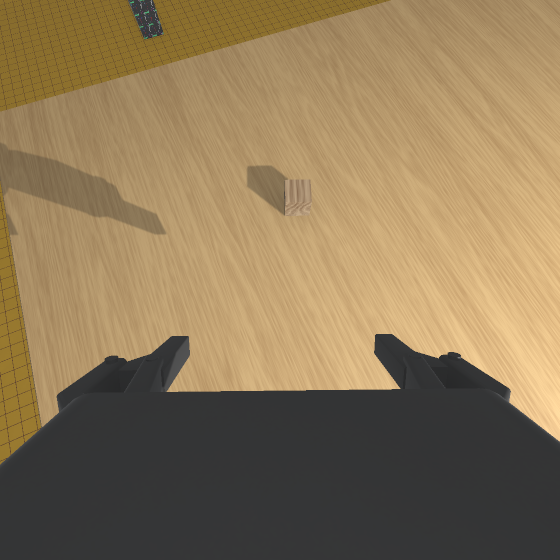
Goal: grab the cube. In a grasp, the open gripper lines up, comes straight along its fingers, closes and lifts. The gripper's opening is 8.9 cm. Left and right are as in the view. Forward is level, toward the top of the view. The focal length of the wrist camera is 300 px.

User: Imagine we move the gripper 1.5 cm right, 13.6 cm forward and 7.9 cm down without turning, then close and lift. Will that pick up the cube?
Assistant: Yes.

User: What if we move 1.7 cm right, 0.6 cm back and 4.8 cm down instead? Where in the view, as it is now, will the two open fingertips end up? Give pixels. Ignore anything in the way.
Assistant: (236, 364) and (378, 362)

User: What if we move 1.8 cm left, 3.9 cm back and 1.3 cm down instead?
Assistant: (151, 432) and (337, 430)

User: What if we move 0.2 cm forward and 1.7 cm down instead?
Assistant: (198, 346) and (364, 344)

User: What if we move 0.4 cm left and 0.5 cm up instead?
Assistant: (178, 344) and (369, 343)

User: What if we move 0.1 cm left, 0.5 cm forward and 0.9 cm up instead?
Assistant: (182, 331) and (376, 330)

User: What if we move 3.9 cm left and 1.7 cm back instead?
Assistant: (100, 383) and (294, 381)

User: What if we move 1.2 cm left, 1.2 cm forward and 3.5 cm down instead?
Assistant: (187, 331) and (334, 330)
